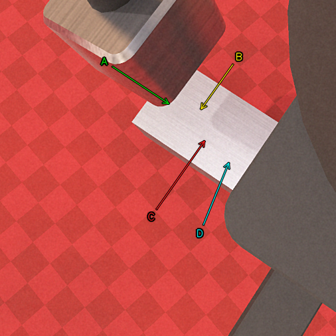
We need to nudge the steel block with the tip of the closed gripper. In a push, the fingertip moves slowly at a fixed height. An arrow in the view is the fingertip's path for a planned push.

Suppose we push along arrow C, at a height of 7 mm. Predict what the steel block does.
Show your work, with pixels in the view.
The push goes from (156, 209) to (204, 141).
In the view, it goes mostly up.
The center of mass is at (209, 131).
The push's line passes through the center of mass.
Pushing up, through the center of mass, slides it with almost no turn.
Answer: It slides along with almost no turn.
